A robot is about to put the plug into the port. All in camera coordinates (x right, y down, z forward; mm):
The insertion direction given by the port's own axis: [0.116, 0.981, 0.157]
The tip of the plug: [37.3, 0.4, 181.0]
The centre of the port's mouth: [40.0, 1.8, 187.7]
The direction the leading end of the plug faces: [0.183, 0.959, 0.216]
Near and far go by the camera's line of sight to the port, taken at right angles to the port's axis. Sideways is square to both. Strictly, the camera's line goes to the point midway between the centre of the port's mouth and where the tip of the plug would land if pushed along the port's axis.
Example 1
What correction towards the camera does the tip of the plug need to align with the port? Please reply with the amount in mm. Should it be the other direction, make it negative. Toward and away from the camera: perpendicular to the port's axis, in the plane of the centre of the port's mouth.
-7
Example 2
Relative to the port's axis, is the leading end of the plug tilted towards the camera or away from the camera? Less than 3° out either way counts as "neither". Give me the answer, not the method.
away
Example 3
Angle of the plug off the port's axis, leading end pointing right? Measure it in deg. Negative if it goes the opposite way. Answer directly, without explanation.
3
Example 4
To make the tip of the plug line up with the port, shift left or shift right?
right
